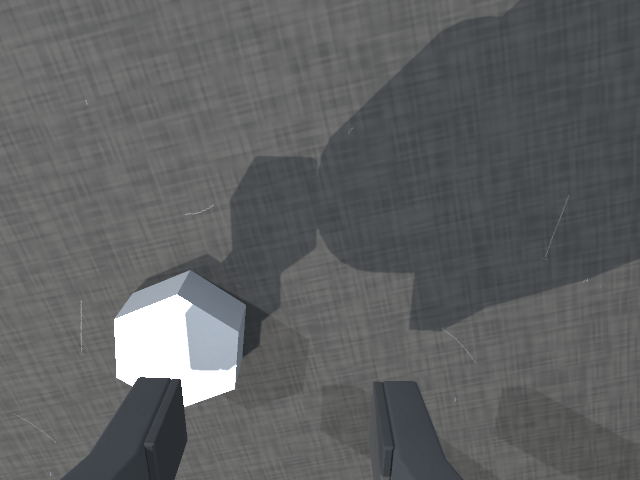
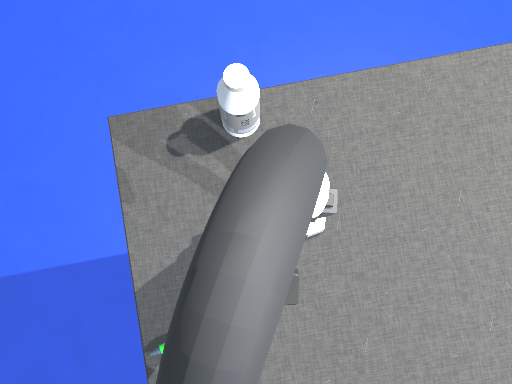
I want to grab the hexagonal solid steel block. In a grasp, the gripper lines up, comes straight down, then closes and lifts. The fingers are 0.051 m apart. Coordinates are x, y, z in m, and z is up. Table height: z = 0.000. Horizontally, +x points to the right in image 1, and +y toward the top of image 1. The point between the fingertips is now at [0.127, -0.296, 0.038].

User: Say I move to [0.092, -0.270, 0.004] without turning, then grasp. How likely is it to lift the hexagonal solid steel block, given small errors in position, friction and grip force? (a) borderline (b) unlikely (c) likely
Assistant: a
